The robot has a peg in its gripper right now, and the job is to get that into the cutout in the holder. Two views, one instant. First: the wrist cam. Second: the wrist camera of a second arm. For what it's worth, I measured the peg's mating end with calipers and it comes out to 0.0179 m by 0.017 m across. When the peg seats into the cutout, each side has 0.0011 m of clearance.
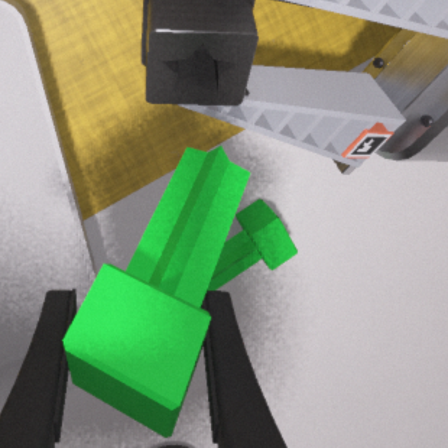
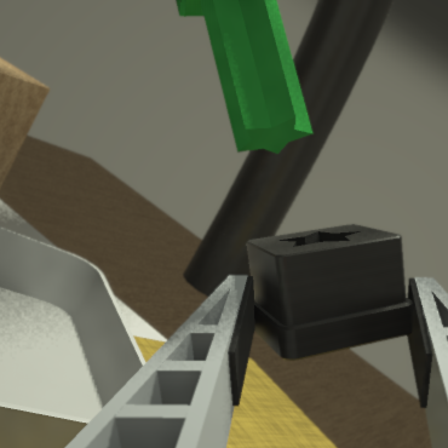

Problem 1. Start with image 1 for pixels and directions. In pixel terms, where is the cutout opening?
[198, 71]
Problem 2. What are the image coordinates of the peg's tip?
[217, 165]
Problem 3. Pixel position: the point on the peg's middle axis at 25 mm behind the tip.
[181, 248]
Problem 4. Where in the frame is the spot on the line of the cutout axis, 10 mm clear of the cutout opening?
[201, 98]
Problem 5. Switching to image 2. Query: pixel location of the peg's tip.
[274, 137]
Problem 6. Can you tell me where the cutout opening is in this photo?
[320, 237]
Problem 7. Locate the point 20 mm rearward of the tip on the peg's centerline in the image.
[253, 58]
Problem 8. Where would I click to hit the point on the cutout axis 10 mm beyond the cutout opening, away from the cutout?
[315, 197]
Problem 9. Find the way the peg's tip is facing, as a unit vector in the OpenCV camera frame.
[0.25, 0.95, -0.17]
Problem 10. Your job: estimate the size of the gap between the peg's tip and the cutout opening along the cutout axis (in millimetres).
24.9
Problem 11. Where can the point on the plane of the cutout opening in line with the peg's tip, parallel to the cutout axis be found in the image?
[286, 246]
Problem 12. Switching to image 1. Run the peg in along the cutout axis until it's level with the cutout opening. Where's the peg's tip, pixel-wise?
[209, 94]
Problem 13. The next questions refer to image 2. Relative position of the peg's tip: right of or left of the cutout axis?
left
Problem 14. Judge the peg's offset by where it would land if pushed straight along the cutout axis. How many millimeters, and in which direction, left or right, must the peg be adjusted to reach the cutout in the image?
8.2 mm, right
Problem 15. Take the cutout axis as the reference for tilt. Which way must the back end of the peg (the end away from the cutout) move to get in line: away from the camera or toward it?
Toward it
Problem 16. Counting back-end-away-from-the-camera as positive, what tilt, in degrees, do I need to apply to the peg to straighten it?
-24 degrees
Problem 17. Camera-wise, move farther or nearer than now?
Farther
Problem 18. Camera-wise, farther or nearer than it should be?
Nearer
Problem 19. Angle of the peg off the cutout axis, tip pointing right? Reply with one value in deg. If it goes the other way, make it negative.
8
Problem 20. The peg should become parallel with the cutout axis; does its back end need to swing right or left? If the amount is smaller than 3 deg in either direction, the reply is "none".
right
